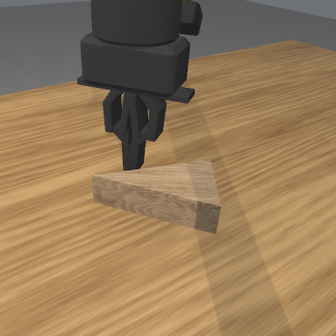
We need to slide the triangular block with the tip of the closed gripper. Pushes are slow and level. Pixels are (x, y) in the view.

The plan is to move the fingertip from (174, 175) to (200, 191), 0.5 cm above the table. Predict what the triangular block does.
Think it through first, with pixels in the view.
In the view, it goes mostly right.
The center of mass is at (173, 192). Projected to the push's height, it's at (172, 201).
The push's line passes above the center of mass.
Pushing right, above the center of mass, turns it clockwise.
Answer: It slides, and turns clockwise by about 30° (seen from above).
